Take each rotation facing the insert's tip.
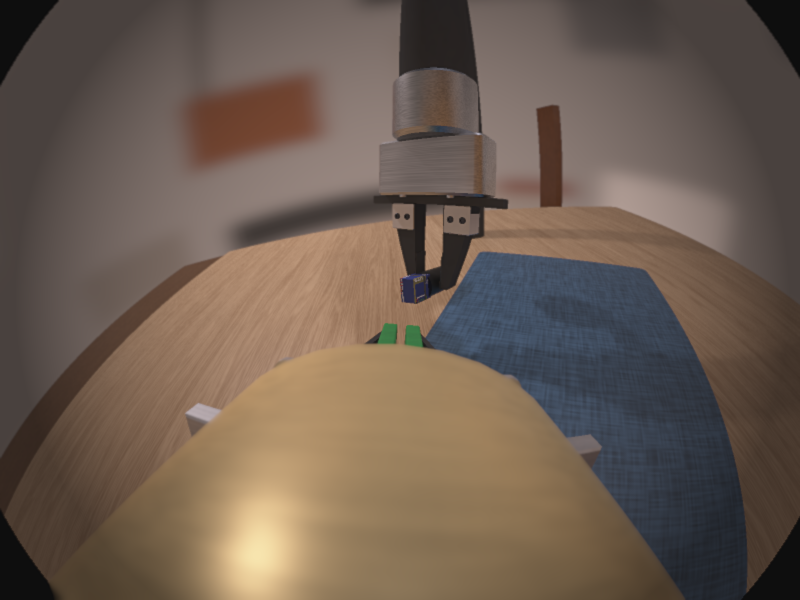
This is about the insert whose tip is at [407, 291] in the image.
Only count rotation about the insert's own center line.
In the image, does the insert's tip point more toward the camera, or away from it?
toward
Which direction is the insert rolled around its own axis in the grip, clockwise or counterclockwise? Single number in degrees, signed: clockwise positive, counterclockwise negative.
-7
